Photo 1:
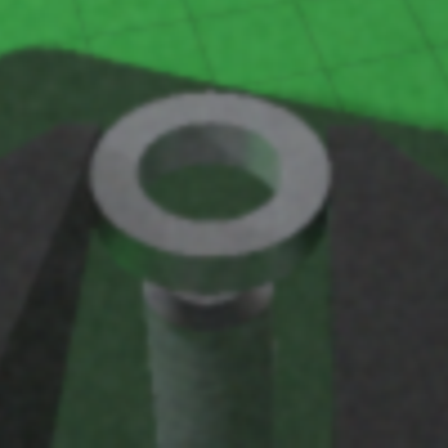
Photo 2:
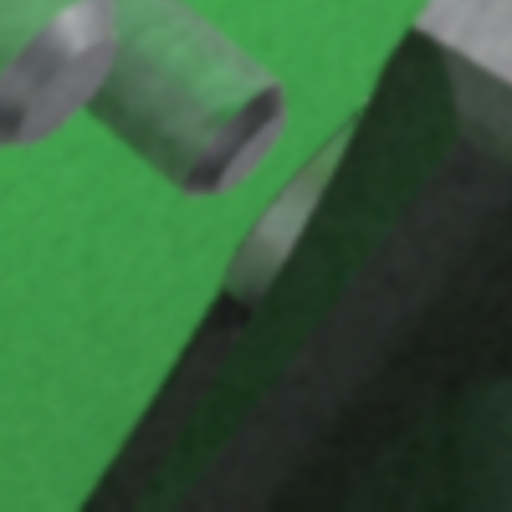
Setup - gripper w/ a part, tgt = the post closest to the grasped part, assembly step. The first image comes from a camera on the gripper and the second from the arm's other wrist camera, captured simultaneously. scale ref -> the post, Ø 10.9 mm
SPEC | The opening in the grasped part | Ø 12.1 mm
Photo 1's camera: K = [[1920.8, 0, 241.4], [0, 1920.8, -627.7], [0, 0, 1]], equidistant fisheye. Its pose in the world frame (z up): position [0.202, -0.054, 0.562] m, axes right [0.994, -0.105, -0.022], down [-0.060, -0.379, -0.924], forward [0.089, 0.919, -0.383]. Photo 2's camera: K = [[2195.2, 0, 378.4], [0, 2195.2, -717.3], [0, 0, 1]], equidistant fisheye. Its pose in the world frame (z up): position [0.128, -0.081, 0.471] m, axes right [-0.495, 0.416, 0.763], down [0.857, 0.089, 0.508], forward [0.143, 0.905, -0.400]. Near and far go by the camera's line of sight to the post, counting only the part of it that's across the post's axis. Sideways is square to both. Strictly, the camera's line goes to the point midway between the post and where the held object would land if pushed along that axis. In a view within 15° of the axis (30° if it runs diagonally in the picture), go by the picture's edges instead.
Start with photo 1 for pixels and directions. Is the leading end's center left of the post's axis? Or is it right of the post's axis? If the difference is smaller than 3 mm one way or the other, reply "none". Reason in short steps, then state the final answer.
Leading end at [210, 212], post at [207, 270]
Gap along the axis ≈ 4.3 mm
Pushed straight on, it lands at [212, 245]
Its miss has a component of 5.5 px right
Scale that way ≈ 11.87 px/mm
Offset = 5.5 / 11.87 = 0.5 mm
So: none
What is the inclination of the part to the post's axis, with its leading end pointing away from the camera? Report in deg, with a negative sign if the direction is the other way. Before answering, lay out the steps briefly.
Leading end at [210, 212]
10 mm back along its center line: [209, 128]
If it were straight, that would be at [206, 130]
The difference has a component of 2.3 px away from the camera
At about 8.58 px/mm, that's 2.3 / 8.58 = 0.3 mm
Its back end leans asin(0.3 / 10) = 2° that way, so its leading end points towards the camera
So: -2
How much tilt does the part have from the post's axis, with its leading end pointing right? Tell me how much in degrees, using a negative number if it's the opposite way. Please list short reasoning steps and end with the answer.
Leading end at [210, 212]
10 mm back along its center line: [209, 128]
If it were straight, that would be at [206, 130]
The difference has a component of 3.5 px right
At about 12.45 px/mm, that's 3.5 / 12.45 = 0.3 mm
Its back end leans asin(0.3 / 10) = 2° that way, so its leading end points left
So: -2
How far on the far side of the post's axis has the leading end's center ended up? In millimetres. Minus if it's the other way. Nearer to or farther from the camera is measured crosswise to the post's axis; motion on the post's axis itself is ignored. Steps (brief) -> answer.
Photo 1: leading end at [210, 212], post at [207, 270]
Photo 2: leading end at [310, 187], post at [251, 155]
Let g be the gap along the axis, d the offset away from photo 1's camera, and s the offset to the right in photo 1
s ≈ 0.5 mm
In photo 1 it looks 5.0 mm out along the axis: 0.65 g + 0.76 d = 5.0
In photo 2 it looks 4.8 mm out along the axis: 0.98 g + 0.19 d + 0.1 s = 4.8
Solving: g = 4.3 mm, d = 2.9 mm
So: 2.9
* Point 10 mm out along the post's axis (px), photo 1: [203, 191]
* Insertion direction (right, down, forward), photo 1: [0.02, 0.92, 0.38]
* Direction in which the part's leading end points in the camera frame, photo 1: [-0.01, 0.93, 0.36]
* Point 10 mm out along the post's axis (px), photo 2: [357, 241]
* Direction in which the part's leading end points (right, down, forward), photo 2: [-0.76, -0.54, 0.37]
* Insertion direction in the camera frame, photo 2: [-0.76, -0.51, 0.40]
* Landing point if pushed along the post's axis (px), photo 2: [266, 151]
